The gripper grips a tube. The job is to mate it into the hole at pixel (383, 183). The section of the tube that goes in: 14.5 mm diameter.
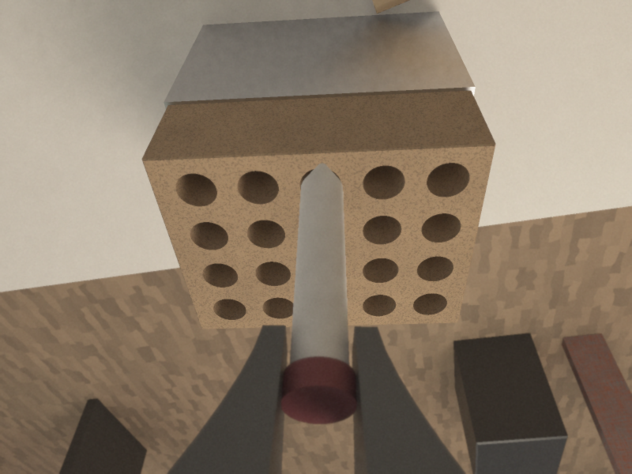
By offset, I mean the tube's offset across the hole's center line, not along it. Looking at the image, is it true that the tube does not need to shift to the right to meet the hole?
No
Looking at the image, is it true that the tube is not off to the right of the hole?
Yes
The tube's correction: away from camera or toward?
Away from the camera.
